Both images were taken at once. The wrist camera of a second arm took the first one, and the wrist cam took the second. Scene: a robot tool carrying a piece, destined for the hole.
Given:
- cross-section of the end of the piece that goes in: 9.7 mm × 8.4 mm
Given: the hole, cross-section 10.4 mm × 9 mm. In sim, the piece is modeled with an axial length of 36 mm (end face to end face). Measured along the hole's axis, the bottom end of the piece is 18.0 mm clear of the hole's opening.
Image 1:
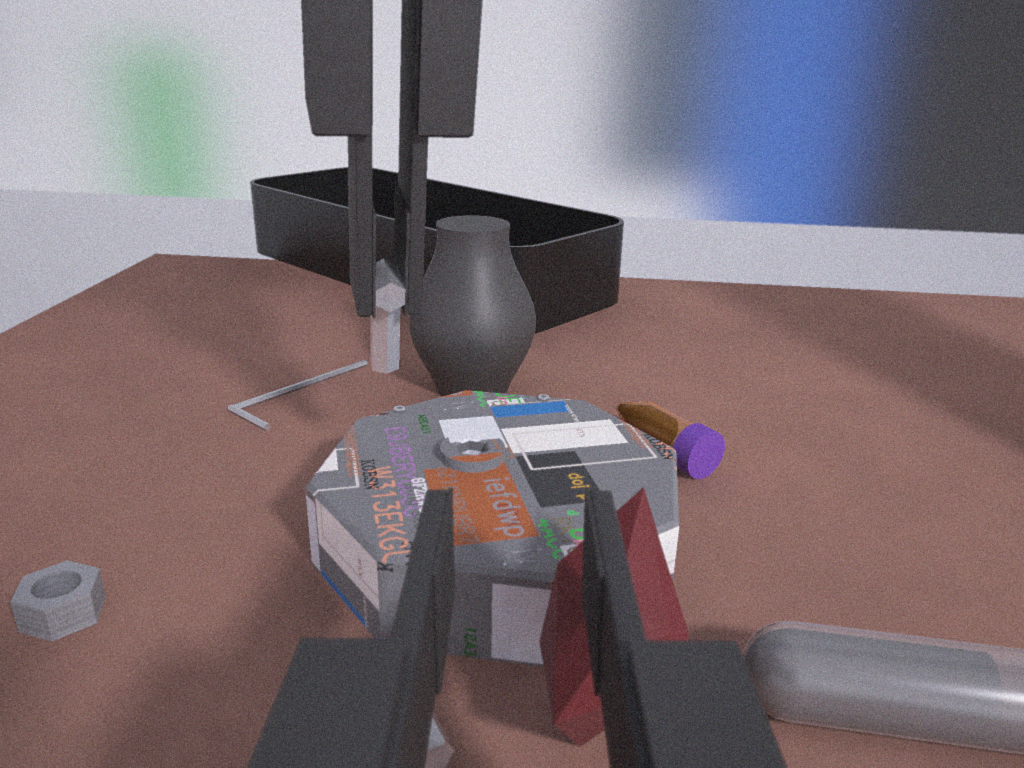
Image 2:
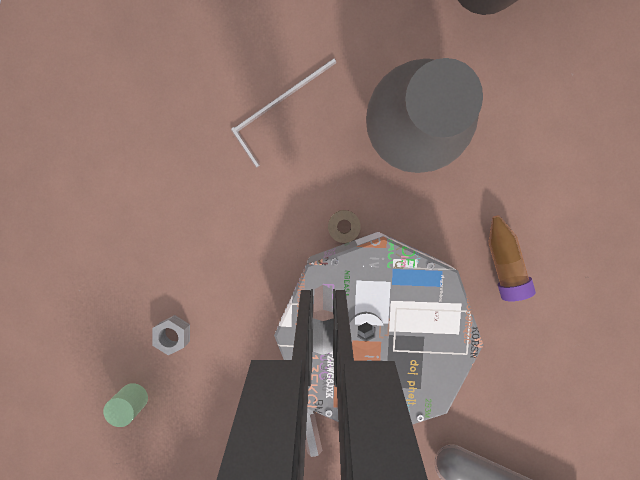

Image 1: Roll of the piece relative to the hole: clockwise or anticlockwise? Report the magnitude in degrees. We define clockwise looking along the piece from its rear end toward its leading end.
anticlockwise, 2°
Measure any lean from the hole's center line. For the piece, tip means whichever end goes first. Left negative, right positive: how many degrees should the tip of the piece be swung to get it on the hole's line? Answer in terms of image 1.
3°
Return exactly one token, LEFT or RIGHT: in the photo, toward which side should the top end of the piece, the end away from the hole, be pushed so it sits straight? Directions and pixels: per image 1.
LEFT
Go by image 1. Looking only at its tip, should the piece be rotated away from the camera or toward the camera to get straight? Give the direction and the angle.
Toward the camera, 11°
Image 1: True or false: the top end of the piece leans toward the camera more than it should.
True
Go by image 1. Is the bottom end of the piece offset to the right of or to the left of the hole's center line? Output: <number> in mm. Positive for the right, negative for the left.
-26.7
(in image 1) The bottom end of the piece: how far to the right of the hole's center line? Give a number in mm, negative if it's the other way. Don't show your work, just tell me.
-26.7
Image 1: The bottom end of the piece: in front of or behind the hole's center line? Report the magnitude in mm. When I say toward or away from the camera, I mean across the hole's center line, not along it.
behind, 21.4 mm
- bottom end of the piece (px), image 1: [384, 366]
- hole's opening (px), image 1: [472, 446]
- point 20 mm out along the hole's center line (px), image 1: [472, 386]
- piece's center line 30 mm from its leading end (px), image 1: [385, 282]
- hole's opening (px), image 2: [366, 331]
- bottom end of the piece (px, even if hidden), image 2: [323, 293]
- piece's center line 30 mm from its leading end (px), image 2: [323, 324]
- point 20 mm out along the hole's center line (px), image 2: [369, 345]
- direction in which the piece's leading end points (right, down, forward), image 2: [0.01, -0.31, 0.95]
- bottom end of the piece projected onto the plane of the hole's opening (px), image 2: [323, 284]
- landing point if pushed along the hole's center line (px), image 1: [386, 418]
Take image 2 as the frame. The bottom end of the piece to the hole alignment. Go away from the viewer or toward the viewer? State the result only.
away
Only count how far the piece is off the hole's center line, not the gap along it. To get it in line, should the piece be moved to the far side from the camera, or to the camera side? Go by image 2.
To the far side from the camera, 28.0 mm.
